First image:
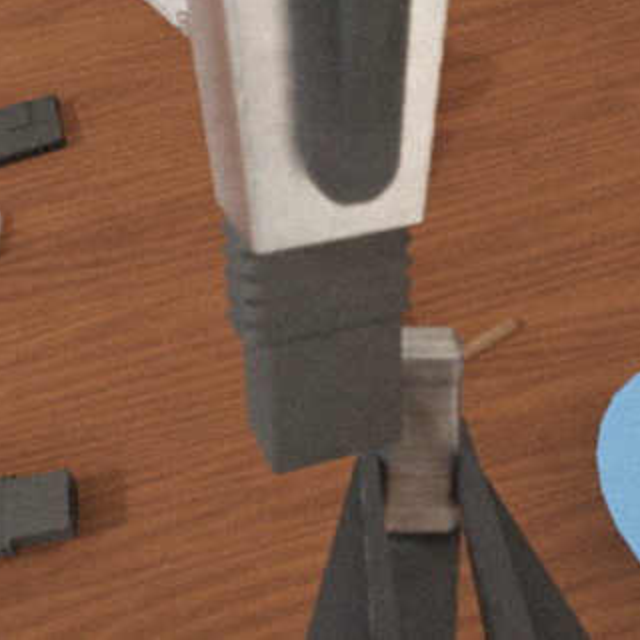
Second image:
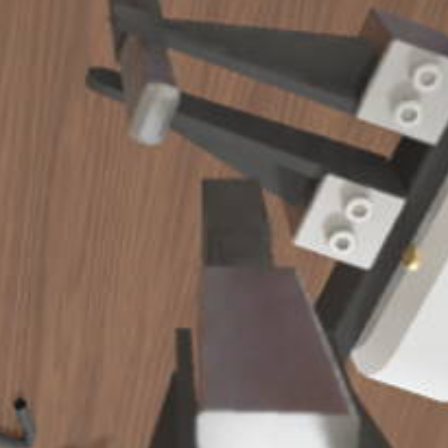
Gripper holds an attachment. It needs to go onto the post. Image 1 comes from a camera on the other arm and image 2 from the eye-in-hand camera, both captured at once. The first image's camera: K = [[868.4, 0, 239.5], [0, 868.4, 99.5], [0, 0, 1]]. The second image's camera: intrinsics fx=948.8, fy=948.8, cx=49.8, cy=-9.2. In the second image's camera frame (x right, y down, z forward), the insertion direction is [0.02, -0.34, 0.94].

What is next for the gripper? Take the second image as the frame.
Tilt the attachment's tail end 4° right and 2° farther from the camera, pivoting on its leading end. Turn it 21° clockwise, as seen from its tail end. Shift the attachment 9 mm left and 23 mm closer to the camera. Then push it straight on.
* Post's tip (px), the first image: (419, 333)
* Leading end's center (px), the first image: (322, 432)
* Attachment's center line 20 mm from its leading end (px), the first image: (318, 284)
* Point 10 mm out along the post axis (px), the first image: (421, 273)
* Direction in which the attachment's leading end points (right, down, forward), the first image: [0.05, 0.95, 0.30]
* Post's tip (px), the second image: (154, 118)
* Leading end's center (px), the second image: (230, 216)
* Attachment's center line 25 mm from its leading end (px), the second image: (244, 302)
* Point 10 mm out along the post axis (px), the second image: (159, 146)
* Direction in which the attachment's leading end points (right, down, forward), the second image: [0.09, -0.32, 0.94]
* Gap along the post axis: 1 mm
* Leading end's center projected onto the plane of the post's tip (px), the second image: (229, 214)
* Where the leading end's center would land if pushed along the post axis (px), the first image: (323, 436)
